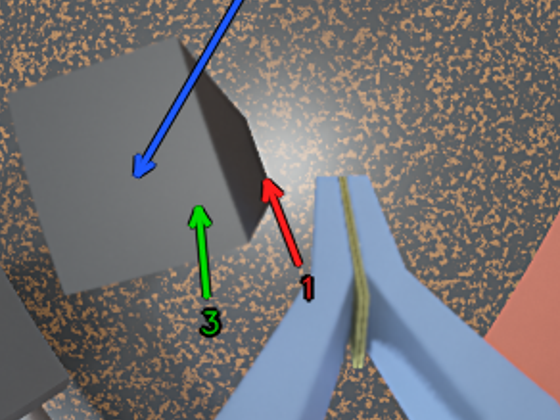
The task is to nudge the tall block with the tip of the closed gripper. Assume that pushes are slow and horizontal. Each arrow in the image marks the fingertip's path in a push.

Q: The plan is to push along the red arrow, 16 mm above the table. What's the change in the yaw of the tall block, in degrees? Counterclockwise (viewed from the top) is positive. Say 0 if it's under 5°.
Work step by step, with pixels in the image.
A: The push goes from [298, 263] to [267, 182].
In the image, it goes mostly up.
The center of mass is at [195, 169]. Projected to the push's height, it's at [219, 169].
The push's line passes right of the center of mass.
Pushing up, right of the center of mass, turns it counterclockwise.
Answer: 27
